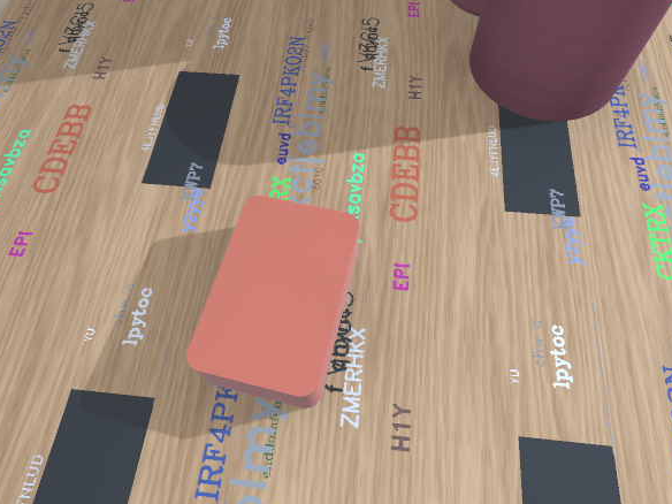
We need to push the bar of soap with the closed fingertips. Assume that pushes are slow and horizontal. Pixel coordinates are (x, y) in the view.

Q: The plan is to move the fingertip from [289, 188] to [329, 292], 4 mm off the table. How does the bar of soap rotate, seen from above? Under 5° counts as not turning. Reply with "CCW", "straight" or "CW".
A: CW
